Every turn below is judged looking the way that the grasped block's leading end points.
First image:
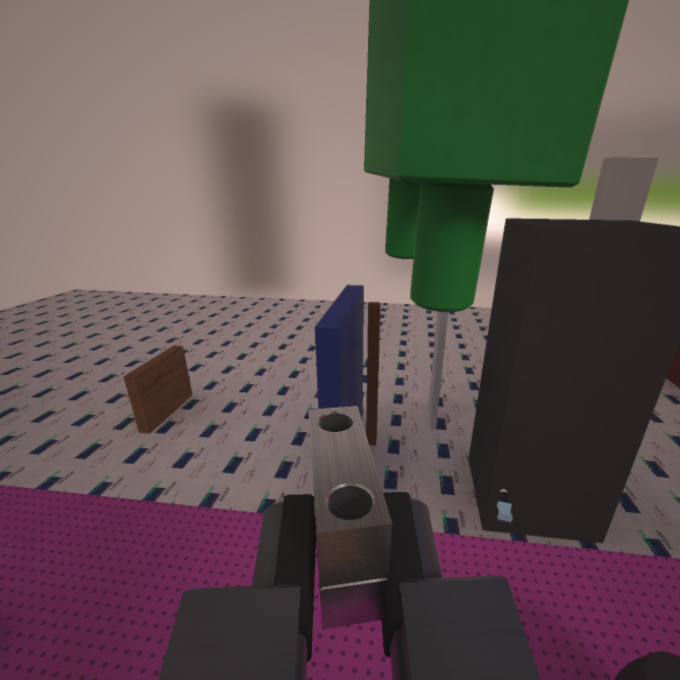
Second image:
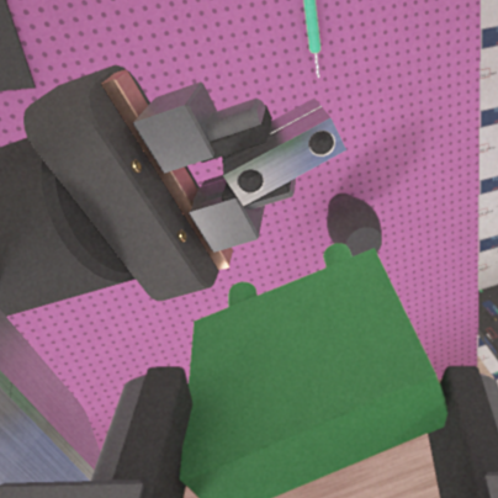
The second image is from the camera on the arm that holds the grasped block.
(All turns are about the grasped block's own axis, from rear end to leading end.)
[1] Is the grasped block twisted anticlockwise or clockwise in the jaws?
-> Anticlockwise
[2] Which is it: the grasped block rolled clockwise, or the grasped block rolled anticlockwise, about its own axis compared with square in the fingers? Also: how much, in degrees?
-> 21.8° anticlockwise
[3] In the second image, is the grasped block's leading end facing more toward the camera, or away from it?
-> Away
